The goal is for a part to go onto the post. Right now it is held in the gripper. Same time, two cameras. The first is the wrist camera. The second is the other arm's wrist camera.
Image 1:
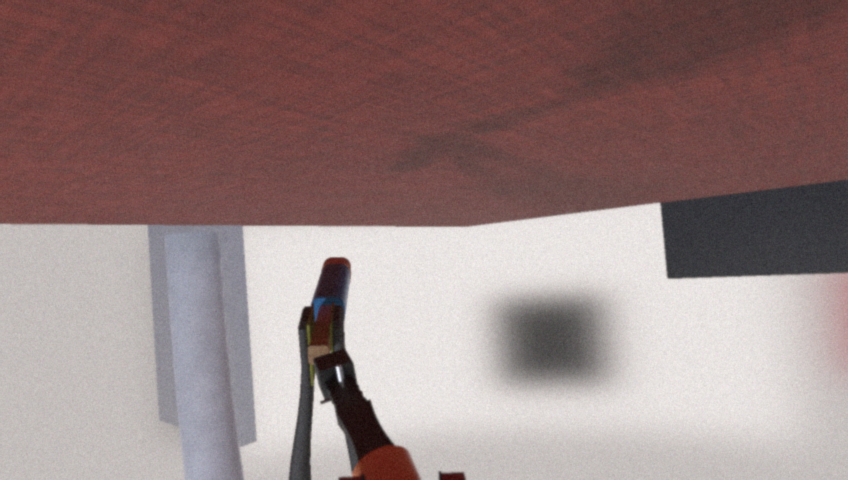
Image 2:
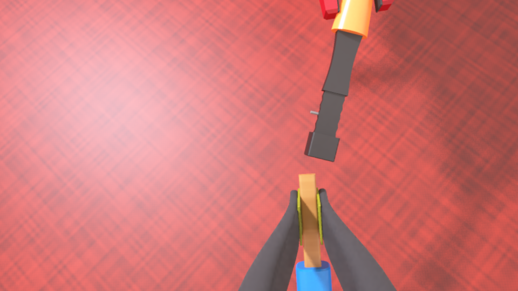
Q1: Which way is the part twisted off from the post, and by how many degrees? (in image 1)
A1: Counterclockwise, 8°

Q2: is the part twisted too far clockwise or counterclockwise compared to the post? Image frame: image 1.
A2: counterclockwise

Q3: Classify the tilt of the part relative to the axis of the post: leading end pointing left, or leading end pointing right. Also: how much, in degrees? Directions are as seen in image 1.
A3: left, 17°

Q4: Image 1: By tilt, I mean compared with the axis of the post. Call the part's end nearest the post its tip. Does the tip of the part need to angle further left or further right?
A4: Further right

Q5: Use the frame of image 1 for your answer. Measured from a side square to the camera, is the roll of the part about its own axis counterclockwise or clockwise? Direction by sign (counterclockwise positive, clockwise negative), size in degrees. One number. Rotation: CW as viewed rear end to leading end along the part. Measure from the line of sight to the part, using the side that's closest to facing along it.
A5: -13

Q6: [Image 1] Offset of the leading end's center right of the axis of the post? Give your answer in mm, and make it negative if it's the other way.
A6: 5
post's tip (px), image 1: (318, 355)
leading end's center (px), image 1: (332, 367)
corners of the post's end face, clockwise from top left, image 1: (307, 346), (328, 345), (328, 363), (308, 364)
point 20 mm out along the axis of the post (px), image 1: (311, 387)
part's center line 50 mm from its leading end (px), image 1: (382, 468)
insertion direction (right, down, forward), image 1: [-0.10, -0.25, 0.96]
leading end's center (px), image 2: (318, 158)
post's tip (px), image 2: (307, 174)
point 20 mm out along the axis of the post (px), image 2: (303, 124)
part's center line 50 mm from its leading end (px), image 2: (349, 33)
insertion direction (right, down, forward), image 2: [0.06, 1.00, -0.01]
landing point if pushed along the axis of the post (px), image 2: (319, 173)
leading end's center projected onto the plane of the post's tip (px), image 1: (333, 358)
